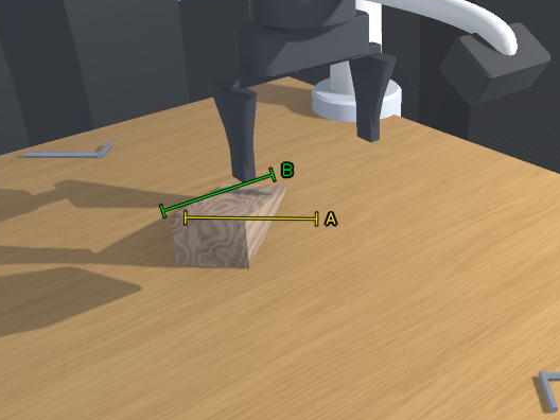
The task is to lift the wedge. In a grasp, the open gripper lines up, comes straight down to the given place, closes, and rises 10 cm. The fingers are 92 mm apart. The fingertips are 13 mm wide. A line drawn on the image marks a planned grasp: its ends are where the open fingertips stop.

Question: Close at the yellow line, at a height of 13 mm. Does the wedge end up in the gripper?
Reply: Yes
